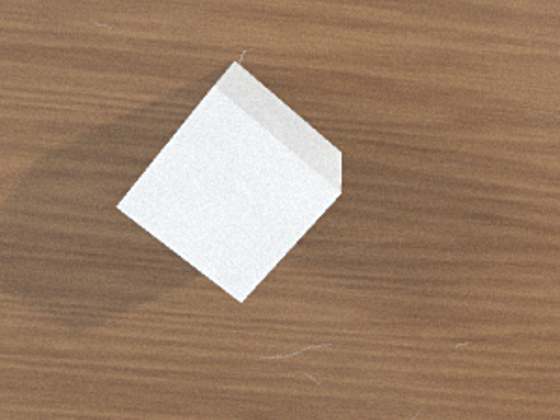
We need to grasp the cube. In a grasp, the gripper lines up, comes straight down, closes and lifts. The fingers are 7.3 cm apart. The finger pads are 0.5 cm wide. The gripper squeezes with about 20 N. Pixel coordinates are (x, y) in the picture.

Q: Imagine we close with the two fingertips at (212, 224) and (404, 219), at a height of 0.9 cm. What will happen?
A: A finger hits the cube on the way in.
